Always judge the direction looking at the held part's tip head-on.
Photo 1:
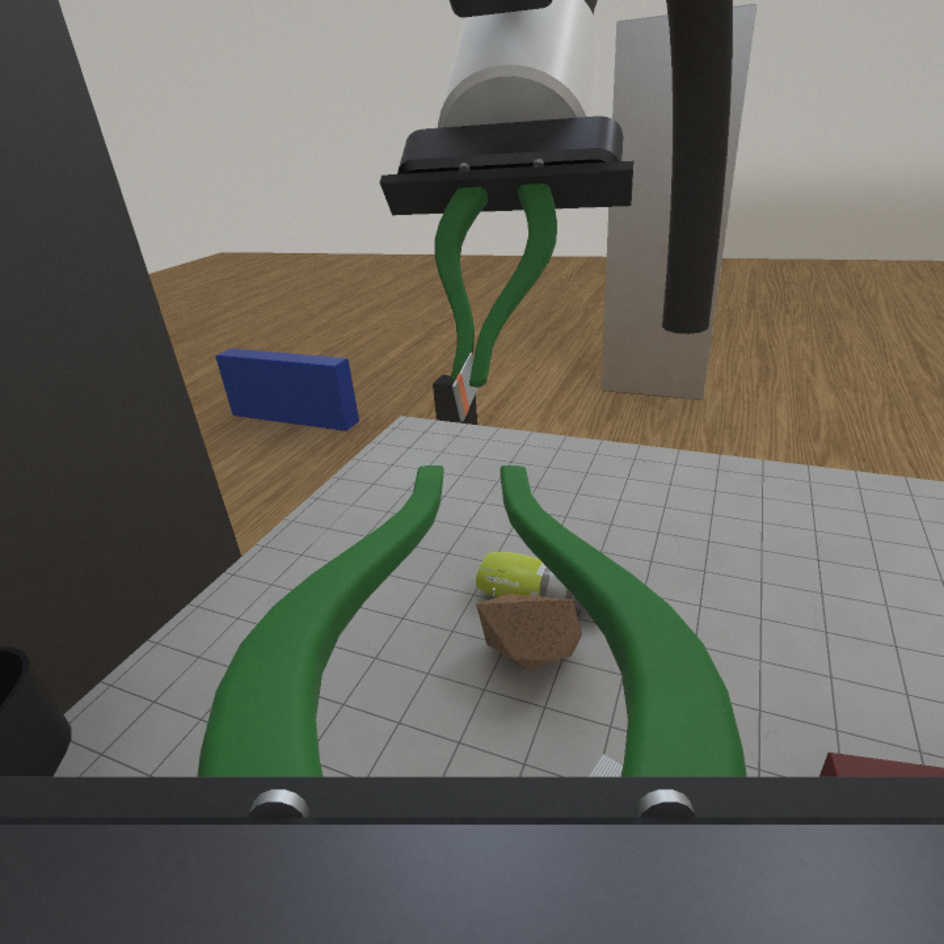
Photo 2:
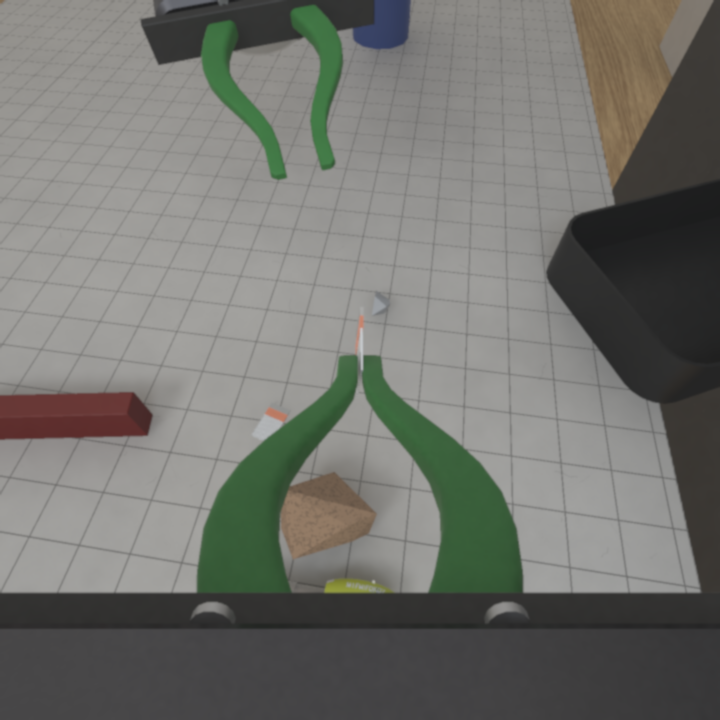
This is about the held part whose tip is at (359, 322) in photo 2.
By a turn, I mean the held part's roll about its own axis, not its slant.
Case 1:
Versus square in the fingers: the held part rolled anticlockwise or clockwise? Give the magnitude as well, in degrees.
Anticlockwise, 6°

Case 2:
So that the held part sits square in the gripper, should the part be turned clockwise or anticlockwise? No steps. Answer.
Clockwise

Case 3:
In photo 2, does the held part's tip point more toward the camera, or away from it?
Away
